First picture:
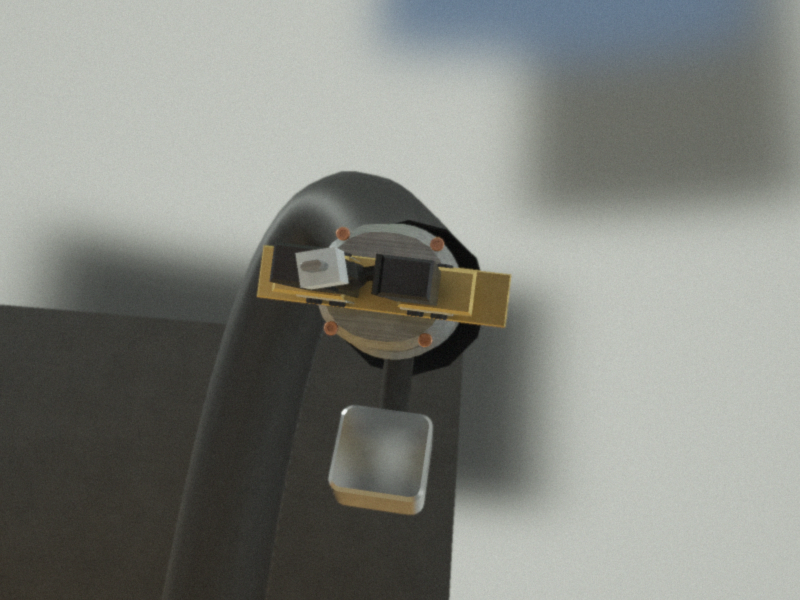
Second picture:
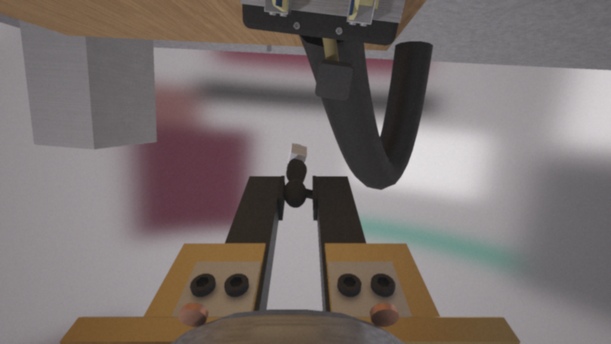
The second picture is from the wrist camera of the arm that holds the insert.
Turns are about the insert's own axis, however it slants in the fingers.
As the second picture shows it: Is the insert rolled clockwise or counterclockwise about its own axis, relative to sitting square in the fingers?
Clockwise

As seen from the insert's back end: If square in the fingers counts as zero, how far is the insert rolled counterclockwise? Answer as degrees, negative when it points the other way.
-16
